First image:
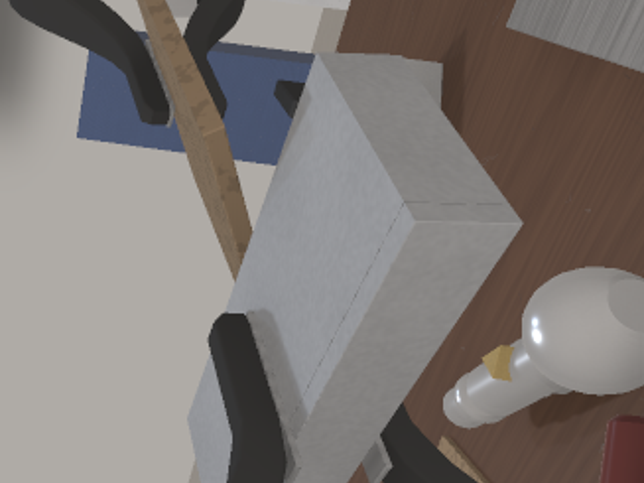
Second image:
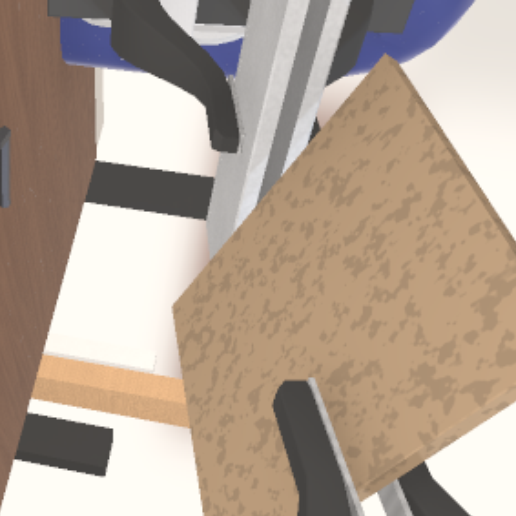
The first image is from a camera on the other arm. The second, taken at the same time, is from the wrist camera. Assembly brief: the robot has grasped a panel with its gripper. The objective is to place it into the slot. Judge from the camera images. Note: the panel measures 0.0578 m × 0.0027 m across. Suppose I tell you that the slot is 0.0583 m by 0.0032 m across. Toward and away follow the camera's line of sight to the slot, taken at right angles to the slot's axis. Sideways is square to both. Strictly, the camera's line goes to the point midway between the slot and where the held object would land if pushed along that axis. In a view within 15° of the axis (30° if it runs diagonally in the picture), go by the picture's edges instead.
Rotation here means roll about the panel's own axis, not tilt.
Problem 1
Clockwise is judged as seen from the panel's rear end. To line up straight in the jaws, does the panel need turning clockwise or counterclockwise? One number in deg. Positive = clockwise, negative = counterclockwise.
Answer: -27
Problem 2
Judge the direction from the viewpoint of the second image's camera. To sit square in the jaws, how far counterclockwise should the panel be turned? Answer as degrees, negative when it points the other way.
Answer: 27
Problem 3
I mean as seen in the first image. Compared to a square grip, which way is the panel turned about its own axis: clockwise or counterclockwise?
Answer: Counterclockwise
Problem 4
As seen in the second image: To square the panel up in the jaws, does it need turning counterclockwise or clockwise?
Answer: Counterclockwise
